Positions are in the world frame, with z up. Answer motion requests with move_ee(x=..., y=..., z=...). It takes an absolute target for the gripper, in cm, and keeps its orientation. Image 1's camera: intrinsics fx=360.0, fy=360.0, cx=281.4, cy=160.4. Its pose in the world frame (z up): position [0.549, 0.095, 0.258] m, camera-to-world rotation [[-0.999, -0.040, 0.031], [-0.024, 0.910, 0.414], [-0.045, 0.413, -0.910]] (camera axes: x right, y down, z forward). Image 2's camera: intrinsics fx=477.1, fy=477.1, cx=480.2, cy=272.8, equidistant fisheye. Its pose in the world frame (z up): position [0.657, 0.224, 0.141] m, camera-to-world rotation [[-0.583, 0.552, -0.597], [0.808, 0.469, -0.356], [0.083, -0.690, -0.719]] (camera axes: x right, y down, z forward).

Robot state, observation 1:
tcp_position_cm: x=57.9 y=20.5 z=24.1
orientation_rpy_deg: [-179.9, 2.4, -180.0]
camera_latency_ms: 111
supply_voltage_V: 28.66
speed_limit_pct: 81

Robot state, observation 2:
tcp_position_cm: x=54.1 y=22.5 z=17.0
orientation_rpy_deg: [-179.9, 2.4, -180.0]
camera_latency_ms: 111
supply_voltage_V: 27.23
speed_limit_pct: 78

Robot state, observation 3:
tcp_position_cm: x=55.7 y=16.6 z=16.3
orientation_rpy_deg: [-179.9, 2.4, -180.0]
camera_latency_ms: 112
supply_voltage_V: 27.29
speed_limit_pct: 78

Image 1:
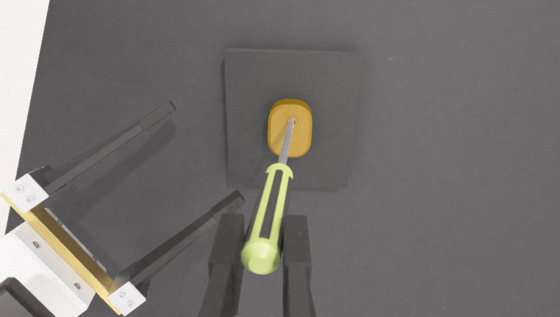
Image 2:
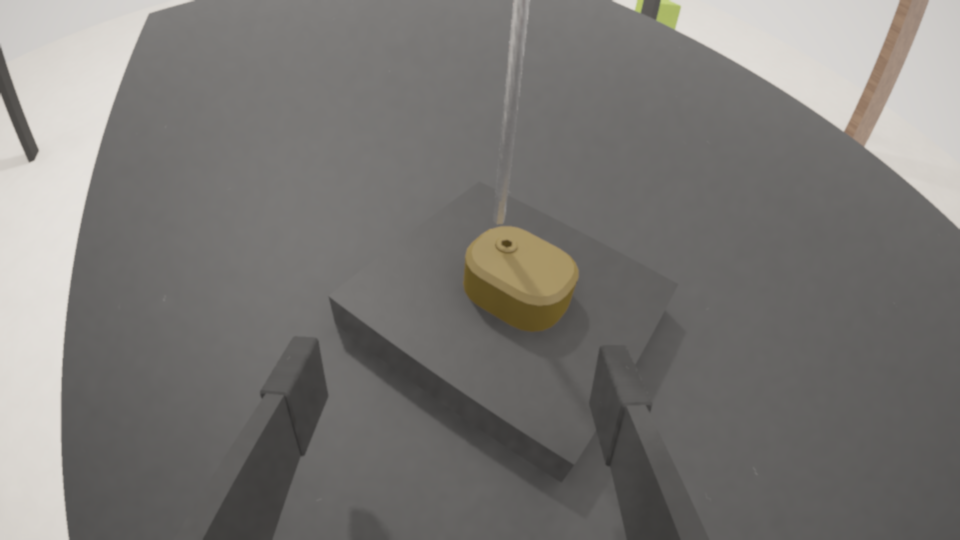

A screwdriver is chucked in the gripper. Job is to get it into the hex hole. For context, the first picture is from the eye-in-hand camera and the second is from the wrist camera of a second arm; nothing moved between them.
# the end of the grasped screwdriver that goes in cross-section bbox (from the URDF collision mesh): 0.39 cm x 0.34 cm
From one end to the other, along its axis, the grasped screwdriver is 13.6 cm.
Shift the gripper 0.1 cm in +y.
move_ee(x=55.7, y=16.7, z=16.3)
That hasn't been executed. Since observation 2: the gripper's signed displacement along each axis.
x=1.6 y=-5.9 z=-0.7
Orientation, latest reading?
[-179.9, 2.4, -180.0]
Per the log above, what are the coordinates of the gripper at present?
x=55.7 y=16.6 z=16.3
